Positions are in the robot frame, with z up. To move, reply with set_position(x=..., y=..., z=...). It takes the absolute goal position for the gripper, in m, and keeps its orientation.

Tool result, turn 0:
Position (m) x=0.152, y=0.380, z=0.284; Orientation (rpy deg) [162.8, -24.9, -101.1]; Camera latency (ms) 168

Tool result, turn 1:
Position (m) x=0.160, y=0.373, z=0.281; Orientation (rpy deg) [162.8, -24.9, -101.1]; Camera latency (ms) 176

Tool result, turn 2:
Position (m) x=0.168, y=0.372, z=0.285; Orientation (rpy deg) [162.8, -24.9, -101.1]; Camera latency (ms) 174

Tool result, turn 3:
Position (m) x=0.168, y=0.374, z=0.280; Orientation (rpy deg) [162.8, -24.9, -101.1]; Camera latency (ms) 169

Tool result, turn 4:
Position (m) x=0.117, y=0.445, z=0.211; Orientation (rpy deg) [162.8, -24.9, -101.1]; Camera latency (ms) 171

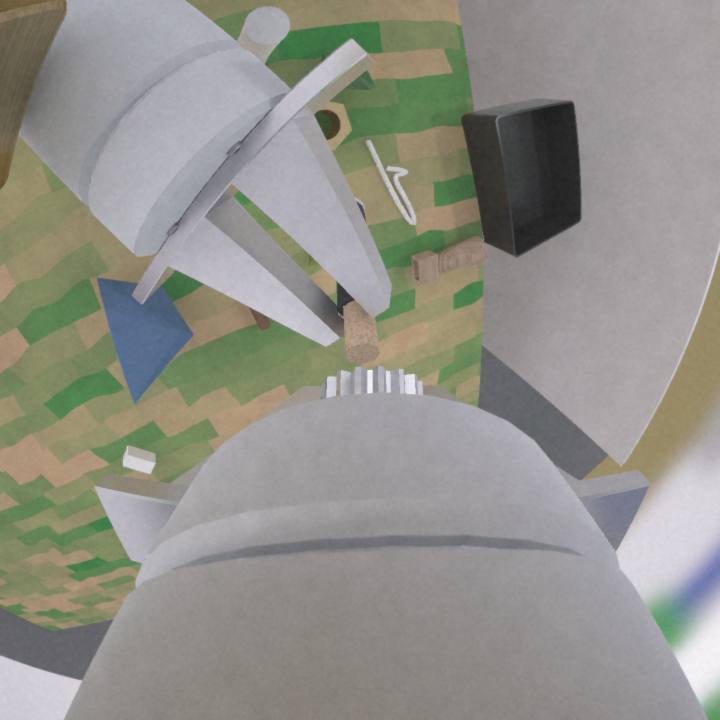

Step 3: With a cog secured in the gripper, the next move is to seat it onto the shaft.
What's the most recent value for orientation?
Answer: [162.8, -24.9, -101.1]
